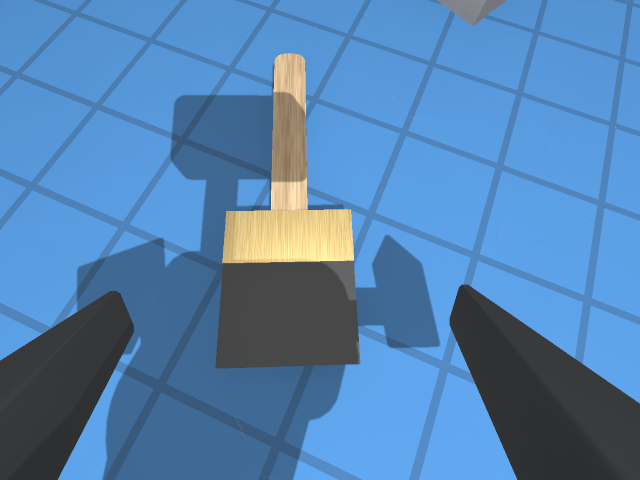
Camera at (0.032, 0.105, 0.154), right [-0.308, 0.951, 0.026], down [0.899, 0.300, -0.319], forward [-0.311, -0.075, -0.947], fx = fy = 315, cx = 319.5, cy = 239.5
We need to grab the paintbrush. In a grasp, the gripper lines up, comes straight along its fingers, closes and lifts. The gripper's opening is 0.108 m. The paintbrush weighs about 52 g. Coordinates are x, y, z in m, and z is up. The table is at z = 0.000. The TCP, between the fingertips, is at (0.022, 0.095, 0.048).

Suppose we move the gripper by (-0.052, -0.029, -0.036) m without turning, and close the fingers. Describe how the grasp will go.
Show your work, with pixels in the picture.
Open fingertips: (166, 197) and (384, 195)
Their height above the table: 0.013 m
Way in: clear.
The fingers overlap it by 0.011 m from their tips.
Width at the pads: 0.060 m
Once gripped, the pads press on it head-on.
Weight: about 52 g
Center of mass: (289, 226)
The pads can hold that.
Answer: It's held firmly, and lifts cleanly.

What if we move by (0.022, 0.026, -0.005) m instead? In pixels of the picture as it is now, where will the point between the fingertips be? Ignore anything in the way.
(348, 401)

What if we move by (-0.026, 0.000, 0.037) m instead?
(320, 187)

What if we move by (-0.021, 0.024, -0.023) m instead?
(367, 283)

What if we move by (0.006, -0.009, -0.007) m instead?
(264, 318)
